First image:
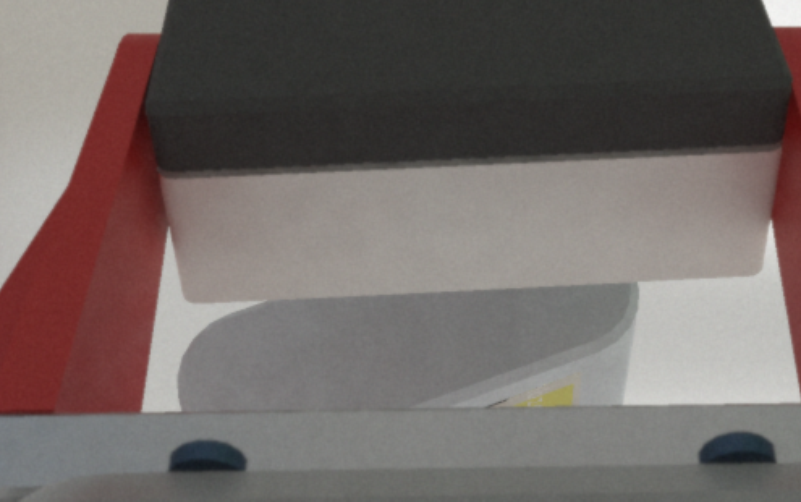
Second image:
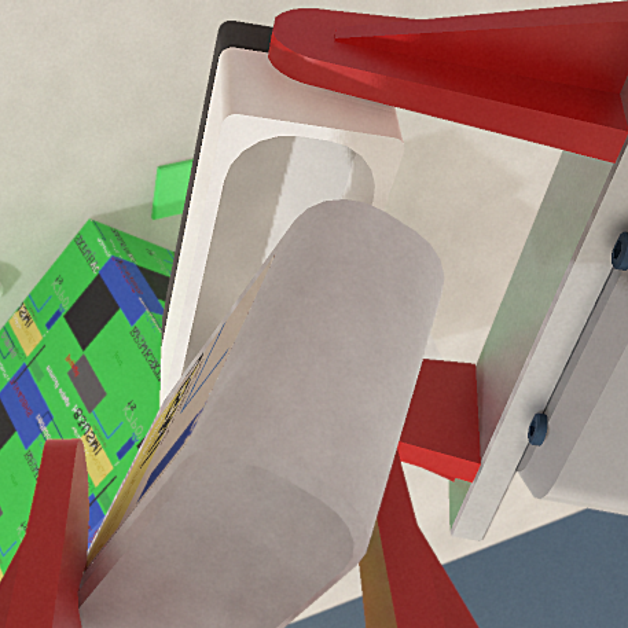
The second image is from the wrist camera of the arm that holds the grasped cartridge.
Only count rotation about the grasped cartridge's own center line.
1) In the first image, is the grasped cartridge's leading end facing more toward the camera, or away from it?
toward

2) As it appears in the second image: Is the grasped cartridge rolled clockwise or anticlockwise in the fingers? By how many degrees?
clockwise, 28°

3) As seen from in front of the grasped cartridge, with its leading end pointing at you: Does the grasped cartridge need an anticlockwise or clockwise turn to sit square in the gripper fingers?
clockwise

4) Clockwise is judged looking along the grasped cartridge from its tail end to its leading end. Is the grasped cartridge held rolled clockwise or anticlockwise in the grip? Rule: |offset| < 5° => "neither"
clockwise

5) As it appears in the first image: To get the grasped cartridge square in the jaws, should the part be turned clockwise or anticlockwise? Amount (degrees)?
clockwise, 28°
